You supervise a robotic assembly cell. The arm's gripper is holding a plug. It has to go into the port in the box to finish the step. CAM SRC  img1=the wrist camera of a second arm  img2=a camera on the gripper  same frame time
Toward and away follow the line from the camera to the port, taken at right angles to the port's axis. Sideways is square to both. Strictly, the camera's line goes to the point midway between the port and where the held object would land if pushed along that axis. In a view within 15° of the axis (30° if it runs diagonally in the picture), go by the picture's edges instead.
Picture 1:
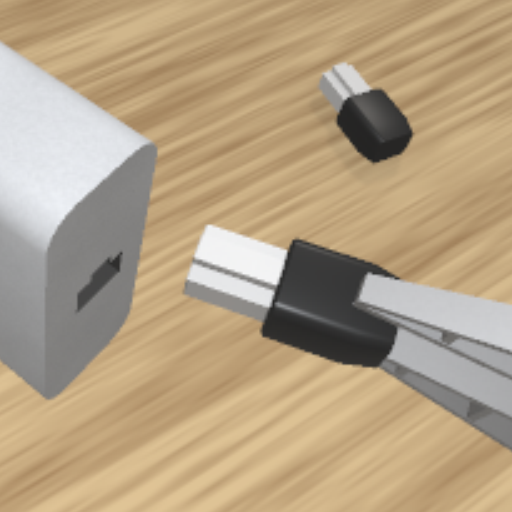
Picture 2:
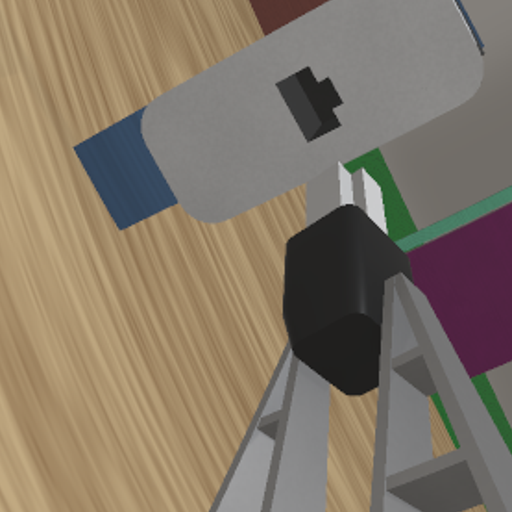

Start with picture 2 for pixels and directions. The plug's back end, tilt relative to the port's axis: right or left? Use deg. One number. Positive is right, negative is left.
16.8
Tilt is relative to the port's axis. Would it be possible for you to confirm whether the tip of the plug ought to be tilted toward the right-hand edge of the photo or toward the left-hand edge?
It ought to be tilted toward the right-hand edge.
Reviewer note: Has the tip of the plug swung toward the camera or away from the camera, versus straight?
The tip has swung 9.0° toward the camera.
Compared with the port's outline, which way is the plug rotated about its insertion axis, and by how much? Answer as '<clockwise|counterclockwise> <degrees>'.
counterclockwise 8.1
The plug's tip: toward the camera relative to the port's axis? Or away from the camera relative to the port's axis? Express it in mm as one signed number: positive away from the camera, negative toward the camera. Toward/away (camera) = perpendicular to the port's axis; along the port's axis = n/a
7.0
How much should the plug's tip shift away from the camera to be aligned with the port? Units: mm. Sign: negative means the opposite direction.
-7.0
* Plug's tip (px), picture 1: [194, 259]
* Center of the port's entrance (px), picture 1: [99, 282]
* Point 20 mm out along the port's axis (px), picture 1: [190, 350]
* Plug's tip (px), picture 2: [344, 194]
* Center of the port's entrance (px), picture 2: [308, 104]
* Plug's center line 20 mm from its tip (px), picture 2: [349, 275]
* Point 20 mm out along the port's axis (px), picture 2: [283, 131]
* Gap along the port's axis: 9.8 mm
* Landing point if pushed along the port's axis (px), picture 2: [351, 176]
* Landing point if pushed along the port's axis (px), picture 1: [152, 228]
